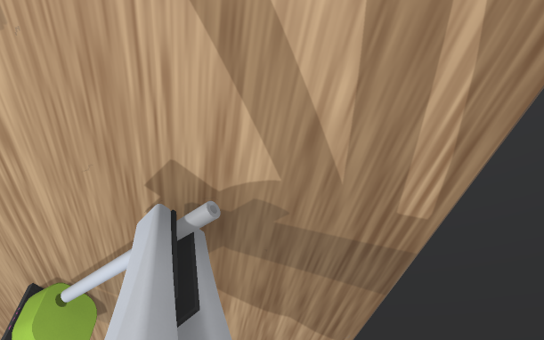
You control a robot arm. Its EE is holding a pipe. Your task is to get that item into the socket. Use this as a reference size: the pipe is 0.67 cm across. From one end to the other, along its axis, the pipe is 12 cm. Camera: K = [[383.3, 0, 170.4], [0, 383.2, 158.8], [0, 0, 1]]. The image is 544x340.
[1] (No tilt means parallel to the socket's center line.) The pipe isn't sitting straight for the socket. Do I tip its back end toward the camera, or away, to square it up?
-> Away

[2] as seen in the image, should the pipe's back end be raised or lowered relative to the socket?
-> it should be lowered.

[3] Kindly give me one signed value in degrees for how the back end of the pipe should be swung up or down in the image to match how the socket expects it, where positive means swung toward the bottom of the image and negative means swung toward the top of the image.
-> +2°
